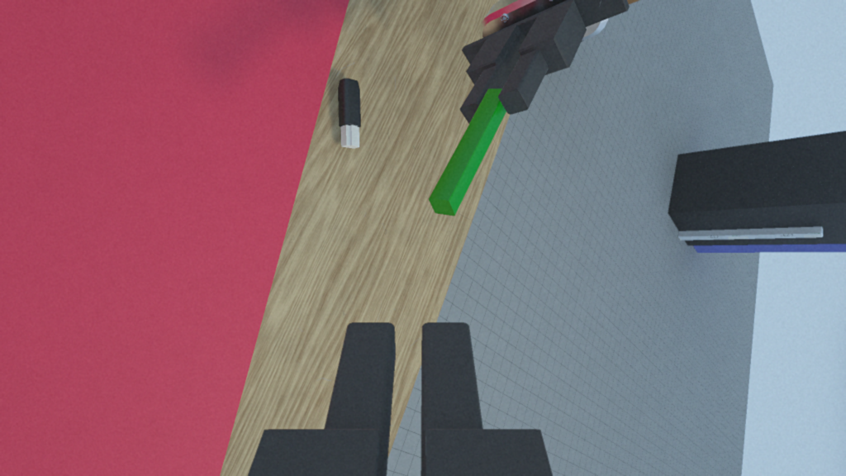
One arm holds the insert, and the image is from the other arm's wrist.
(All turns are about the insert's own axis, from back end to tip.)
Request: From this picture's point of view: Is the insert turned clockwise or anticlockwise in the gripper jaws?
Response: Clockwise

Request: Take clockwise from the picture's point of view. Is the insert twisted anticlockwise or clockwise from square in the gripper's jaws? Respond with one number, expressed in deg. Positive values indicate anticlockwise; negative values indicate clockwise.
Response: -18

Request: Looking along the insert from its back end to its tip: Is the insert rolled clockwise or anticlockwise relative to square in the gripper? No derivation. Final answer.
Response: Anticlockwise
